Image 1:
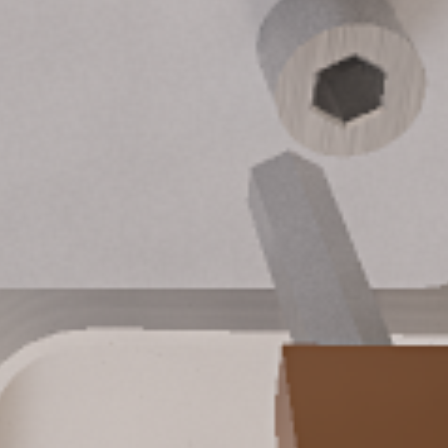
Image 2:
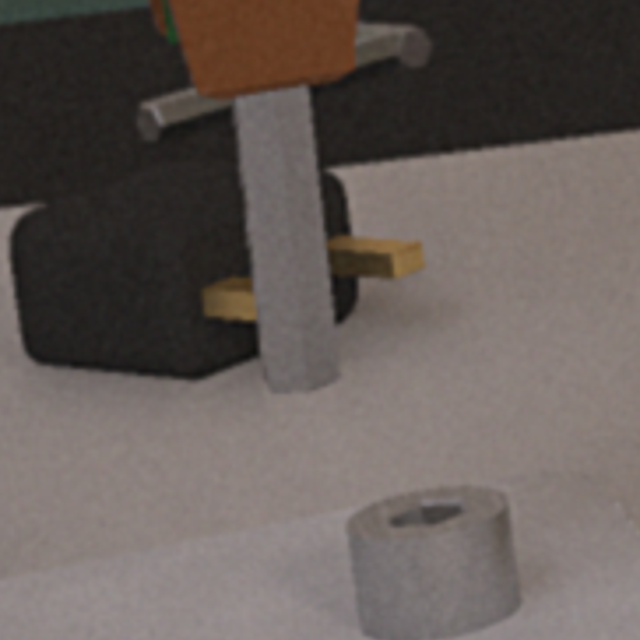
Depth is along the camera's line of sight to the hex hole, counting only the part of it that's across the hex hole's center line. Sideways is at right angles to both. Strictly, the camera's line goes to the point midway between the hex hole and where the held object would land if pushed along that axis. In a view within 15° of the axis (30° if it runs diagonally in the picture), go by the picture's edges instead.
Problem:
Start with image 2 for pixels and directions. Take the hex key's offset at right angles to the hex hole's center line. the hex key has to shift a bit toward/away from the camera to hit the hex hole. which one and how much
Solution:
away, 2 mm
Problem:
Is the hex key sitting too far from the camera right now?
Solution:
No
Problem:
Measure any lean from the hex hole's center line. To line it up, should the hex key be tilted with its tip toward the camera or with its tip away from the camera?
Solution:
Tilt it 2° with its tip toward the camera.
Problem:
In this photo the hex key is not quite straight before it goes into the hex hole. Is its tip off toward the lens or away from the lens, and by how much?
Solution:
Away from the lens, 2°
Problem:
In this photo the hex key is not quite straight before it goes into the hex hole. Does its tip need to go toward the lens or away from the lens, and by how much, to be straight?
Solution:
Toward the lens, 2°
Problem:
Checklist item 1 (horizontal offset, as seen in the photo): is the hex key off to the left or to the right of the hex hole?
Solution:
Left
